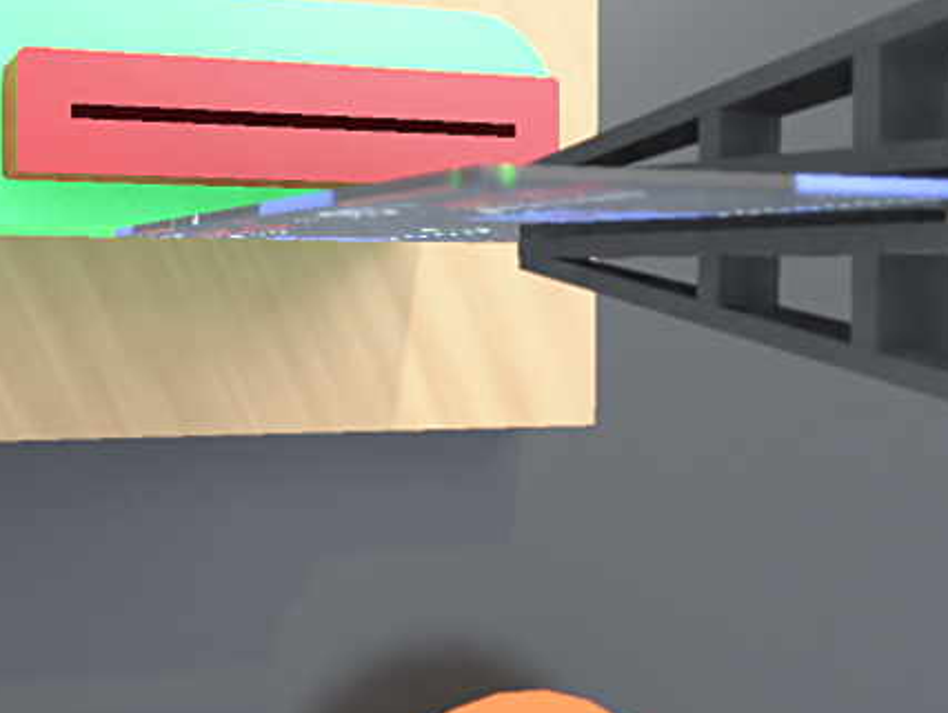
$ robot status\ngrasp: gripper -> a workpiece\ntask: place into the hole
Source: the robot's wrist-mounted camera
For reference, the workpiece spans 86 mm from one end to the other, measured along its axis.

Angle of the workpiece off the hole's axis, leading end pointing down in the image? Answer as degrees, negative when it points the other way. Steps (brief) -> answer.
Leading end at (341, 236)
50 mm back along its center line: (571, 217)
If it were straight, that would be at (571, 217)
The difference has a component of 0.0 px up in the image
At about 12.31 px/mm, that's 0.0 / 12.31 = 0.0 mm
Its rear end leans asin(0.0 / 50) = 0° that way
Answer: 0
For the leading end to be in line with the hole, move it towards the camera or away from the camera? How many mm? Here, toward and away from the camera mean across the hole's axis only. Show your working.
Leading end at (341, 236), hole at (305, 121)
Gap along the axis ≈ 0.1 mm
Pushed straight in, it lands at (341, 236)
Its miss has a component of 13.3 px away from the camera
Scale that way ≈ 8.01 px/mm
Offset = 13.3 / 8.01 = 1.7 mm
Answer: 1.7 mm towards
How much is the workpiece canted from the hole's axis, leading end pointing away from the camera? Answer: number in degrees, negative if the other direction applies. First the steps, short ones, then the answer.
Leading end at (341, 236)
50 mm back along its center line: (571, 217)
If it were straight, that would be at (571, 217)
The difference has a component of 0.0 px towards the camera
At about 10.89 px/mm, that's 0.0 / 10.89 = 0.0 mm
Its rear end leans asin(0.0 / 50) = 0° that way
Answer: 0
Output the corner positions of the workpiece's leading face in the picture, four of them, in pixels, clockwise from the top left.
(127, 228), (536, 236), (536, 243), (127, 236)
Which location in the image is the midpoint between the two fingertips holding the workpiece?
(535, 218)
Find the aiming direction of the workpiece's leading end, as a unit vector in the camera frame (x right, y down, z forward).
[-0.29, 0.00, 0.96]
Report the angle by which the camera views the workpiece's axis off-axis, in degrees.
22
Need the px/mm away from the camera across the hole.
8.1
